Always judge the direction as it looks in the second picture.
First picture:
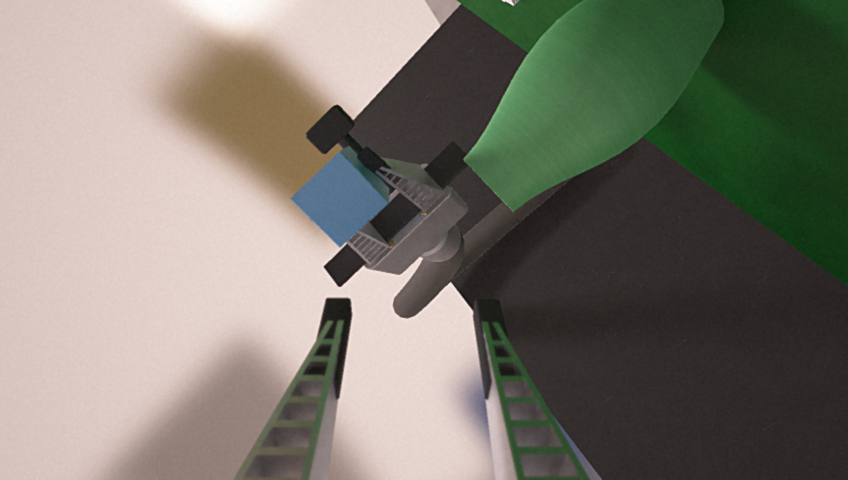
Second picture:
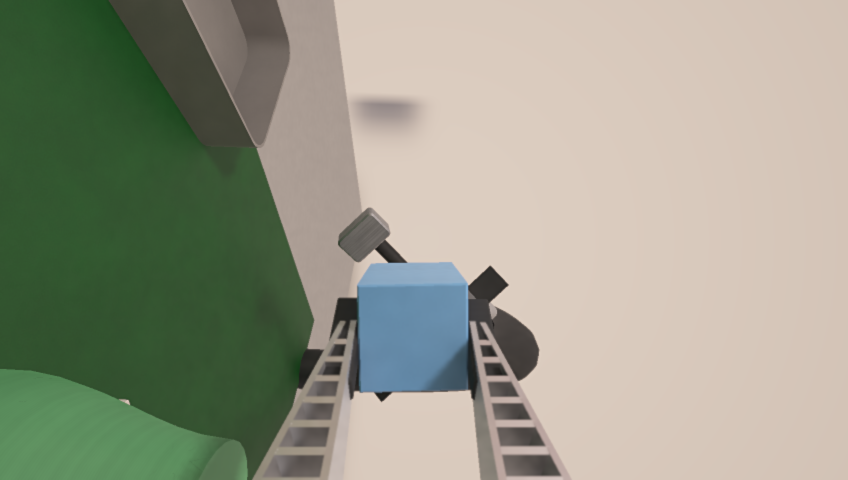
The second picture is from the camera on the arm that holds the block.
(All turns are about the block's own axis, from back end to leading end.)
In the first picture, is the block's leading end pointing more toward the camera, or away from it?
toward
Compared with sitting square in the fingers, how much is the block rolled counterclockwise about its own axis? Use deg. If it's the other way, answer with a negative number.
2
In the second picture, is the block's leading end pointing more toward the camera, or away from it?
away
